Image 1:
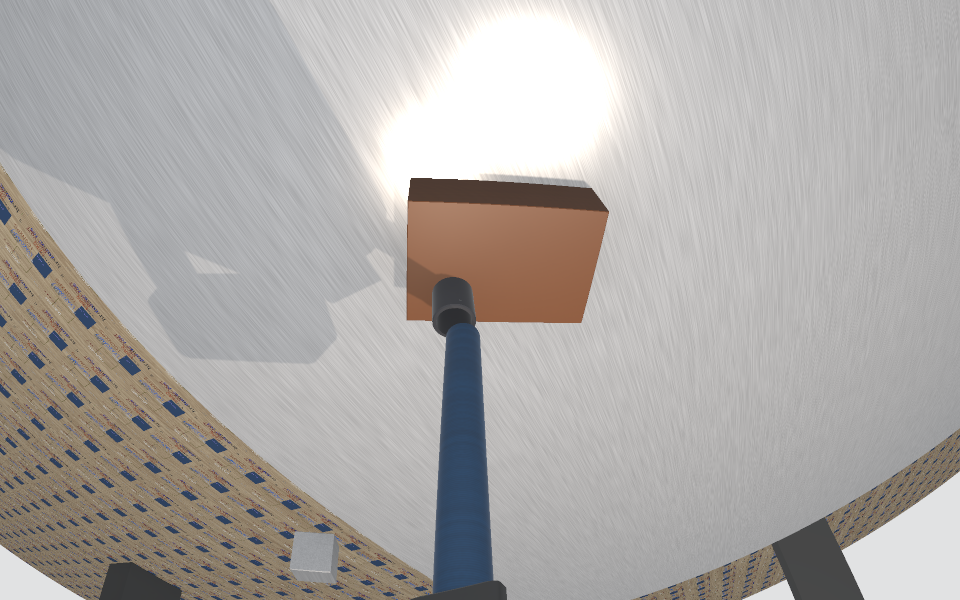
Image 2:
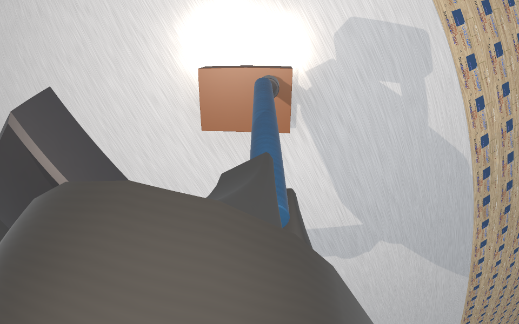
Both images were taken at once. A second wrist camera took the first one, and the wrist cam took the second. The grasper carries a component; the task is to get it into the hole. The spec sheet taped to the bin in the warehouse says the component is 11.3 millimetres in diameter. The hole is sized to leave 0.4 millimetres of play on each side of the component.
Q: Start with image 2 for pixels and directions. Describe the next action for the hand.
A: Swing the component's back end 4 deg left and 9 deg up in the image, pivoting on its tip. Move the component 3 mm right and 3 mm down in the image. Then guide it straight in.
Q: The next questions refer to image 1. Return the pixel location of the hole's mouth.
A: [454, 322]
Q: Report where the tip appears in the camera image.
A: [463, 337]
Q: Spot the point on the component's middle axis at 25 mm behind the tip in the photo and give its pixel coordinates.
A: [462, 382]
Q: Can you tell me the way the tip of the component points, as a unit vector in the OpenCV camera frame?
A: [-0.03, -0.45, 0.89]
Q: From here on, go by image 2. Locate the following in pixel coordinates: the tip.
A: [263, 85]
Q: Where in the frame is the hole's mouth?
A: [267, 88]
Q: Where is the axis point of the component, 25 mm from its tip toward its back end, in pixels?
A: [263, 99]
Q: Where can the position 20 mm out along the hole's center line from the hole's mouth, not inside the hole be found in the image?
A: [266, 94]
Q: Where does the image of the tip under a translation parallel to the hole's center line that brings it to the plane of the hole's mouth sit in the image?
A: [263, 84]
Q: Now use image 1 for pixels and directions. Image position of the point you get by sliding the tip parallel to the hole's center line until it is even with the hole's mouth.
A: [462, 328]
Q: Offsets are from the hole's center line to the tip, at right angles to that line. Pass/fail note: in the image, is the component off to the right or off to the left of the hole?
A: Off to the right
